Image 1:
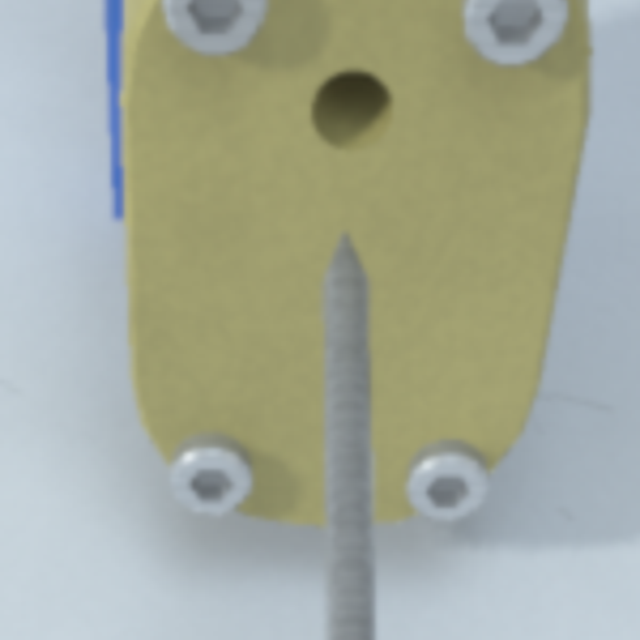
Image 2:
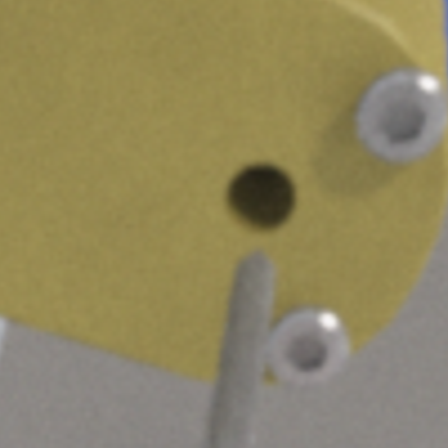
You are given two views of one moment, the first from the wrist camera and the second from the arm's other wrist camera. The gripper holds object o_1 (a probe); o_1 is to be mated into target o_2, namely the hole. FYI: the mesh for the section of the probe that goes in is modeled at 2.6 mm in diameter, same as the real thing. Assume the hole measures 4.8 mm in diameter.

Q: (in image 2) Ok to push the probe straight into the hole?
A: Yes. It's lined up and straight, so push it straight in.

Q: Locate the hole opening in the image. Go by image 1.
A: (352, 111)

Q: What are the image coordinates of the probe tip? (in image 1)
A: (344, 234)

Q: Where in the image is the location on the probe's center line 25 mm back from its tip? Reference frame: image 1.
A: (350, 581)

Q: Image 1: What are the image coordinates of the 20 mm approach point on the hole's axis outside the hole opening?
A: (357, 367)

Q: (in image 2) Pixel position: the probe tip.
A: (258, 251)

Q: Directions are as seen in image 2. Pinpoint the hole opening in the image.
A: (260, 199)

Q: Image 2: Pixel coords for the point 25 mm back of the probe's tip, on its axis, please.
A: (230, 433)

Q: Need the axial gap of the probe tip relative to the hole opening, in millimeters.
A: 10.3 mm

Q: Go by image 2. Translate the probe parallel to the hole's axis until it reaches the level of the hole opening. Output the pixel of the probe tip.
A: (267, 191)

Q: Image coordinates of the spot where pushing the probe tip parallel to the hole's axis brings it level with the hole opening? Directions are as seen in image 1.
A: (342, 106)

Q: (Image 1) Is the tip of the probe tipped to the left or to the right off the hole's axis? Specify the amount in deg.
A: 0.0°
